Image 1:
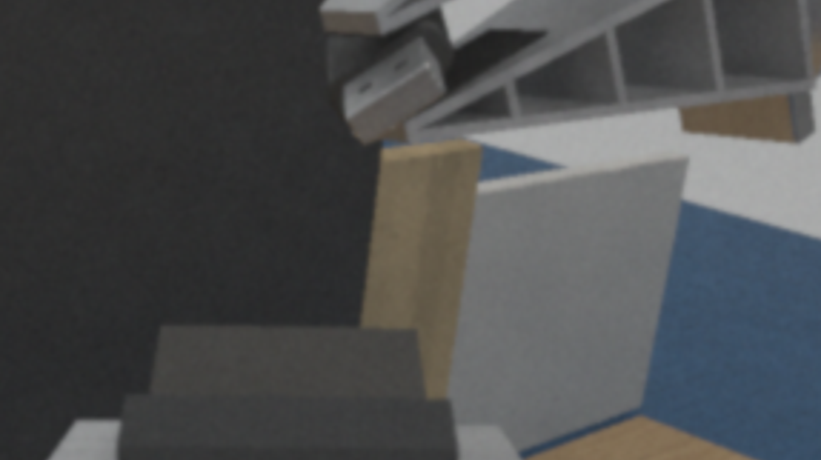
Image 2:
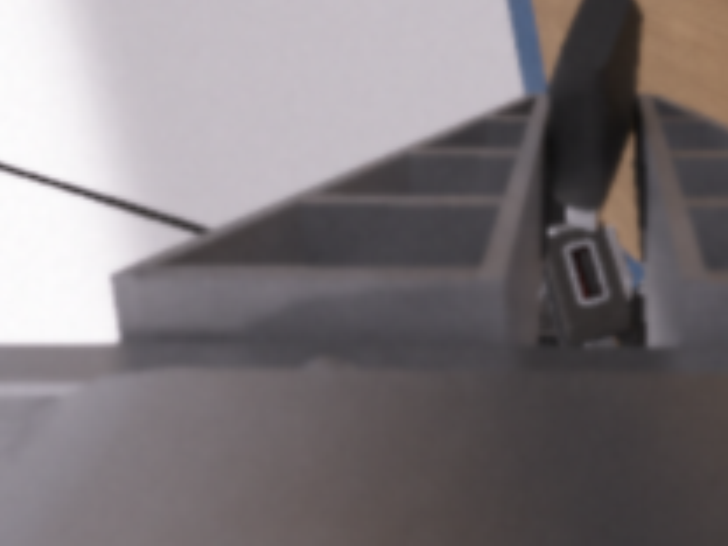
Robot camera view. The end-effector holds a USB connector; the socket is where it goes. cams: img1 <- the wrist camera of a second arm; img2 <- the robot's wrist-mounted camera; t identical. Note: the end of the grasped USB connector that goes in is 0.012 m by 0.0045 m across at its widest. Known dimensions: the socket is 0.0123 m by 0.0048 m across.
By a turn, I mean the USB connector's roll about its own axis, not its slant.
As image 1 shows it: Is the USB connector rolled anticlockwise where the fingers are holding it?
Yes

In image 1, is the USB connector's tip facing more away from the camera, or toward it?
Toward
